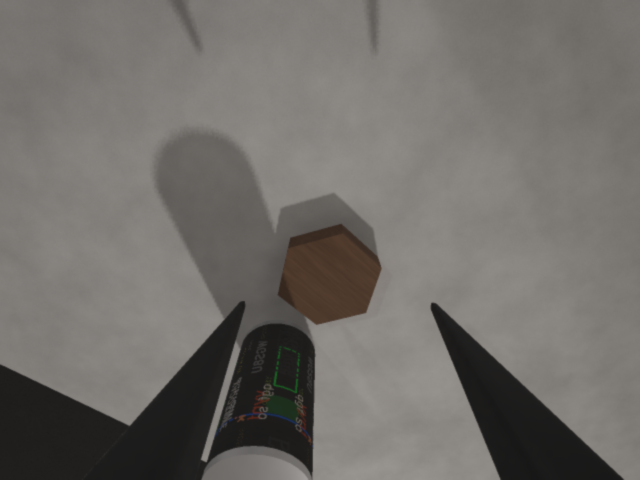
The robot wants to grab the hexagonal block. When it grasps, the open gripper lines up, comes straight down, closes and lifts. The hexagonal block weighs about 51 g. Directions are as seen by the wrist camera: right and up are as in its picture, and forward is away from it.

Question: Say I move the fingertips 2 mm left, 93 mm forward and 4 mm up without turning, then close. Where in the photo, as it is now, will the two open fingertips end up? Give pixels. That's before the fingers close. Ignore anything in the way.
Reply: [267, 277] and [392, 278]

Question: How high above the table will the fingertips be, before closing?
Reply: 8 mm

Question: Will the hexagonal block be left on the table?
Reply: No

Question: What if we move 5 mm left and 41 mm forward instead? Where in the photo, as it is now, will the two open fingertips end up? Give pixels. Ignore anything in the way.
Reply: [251, 292] and [403, 293]

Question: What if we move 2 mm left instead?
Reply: [242, 303] and [427, 305]

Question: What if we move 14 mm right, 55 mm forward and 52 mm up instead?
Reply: [282, 213] and [426, 215]

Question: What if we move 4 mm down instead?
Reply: [245, 311] and [430, 312]

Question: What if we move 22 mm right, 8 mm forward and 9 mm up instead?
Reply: [288, 285] and [466, 286]

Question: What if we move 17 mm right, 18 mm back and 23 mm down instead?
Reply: [271, 358] and [476, 360]

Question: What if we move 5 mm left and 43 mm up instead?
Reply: [236, 223] and [421, 224]

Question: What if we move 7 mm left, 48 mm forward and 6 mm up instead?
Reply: [250, 282] and [398, 283]
